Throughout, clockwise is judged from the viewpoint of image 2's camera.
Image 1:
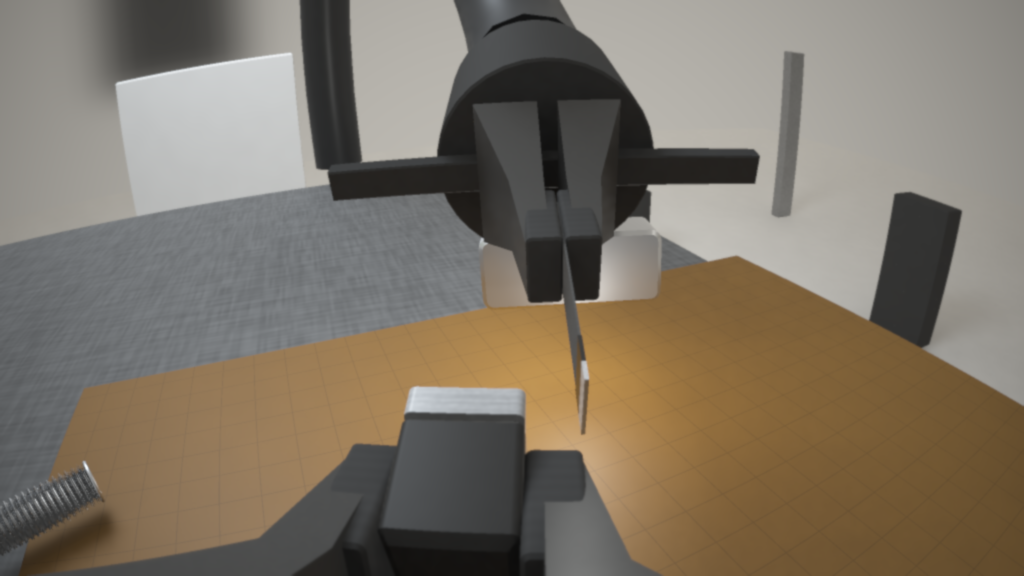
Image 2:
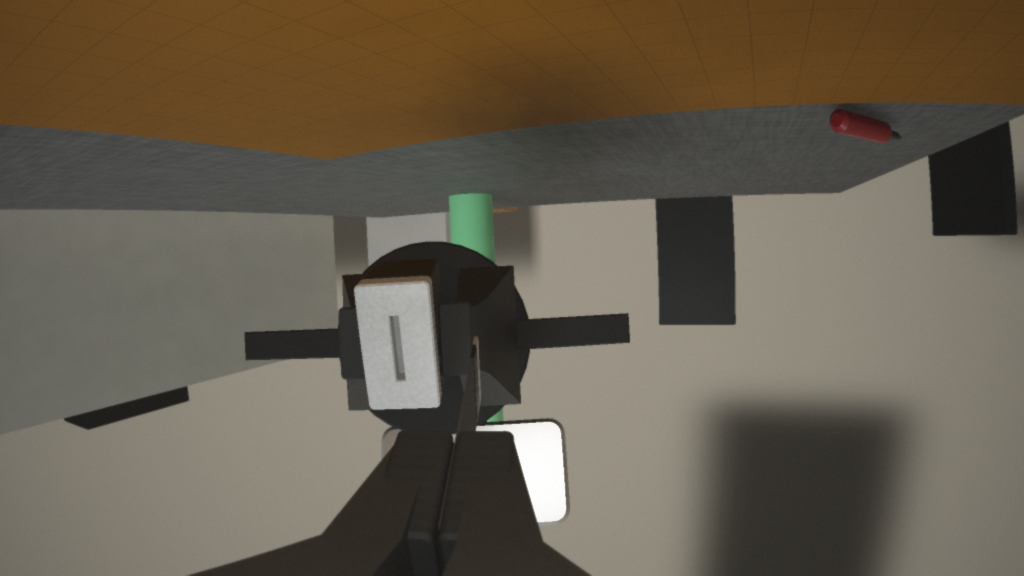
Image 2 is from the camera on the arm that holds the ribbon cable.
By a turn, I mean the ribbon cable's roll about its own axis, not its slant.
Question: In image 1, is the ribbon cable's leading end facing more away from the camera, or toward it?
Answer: Toward
